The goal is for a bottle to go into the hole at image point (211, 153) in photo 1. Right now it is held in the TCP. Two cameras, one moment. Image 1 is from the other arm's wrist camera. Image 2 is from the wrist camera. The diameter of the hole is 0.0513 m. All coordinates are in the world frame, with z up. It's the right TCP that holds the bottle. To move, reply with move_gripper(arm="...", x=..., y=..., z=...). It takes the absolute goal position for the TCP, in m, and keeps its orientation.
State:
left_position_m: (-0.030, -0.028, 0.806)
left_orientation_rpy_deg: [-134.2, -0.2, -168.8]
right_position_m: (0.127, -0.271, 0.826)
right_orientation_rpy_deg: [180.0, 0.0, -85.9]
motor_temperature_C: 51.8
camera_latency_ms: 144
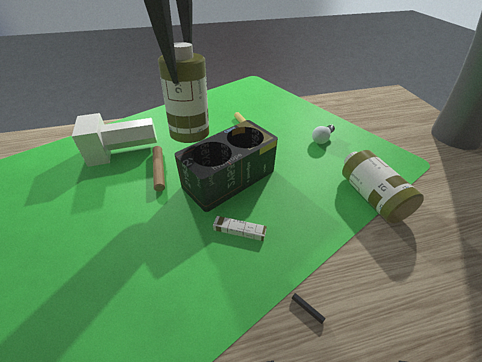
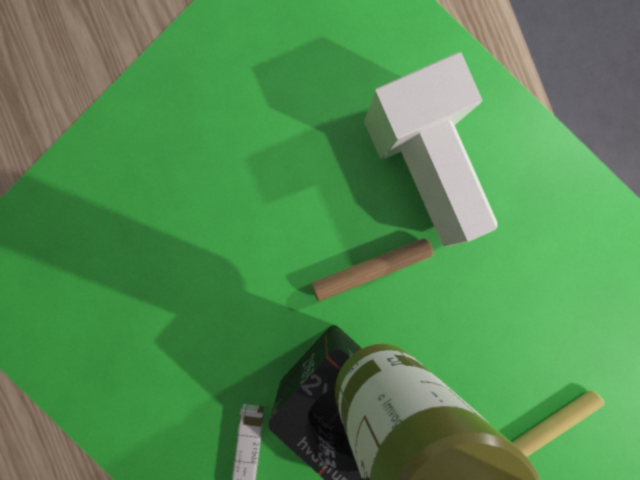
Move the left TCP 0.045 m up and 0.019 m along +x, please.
move_gripper(arm="left", x=-0.011, y=-0.028, z=0.851)

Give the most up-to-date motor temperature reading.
51.8 C
